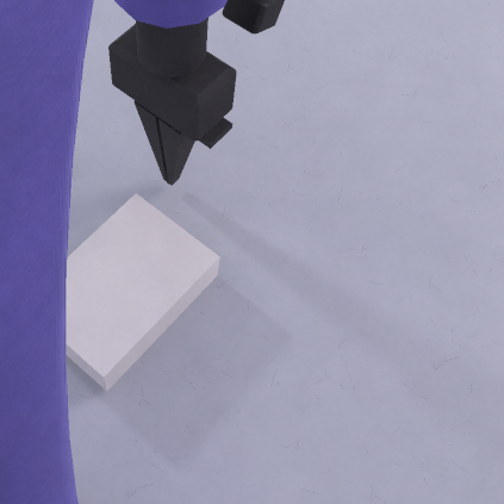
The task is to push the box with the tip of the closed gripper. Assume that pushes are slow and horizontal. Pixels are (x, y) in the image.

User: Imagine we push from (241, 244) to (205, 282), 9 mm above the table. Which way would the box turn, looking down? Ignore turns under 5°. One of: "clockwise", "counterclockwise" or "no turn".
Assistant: clockwise
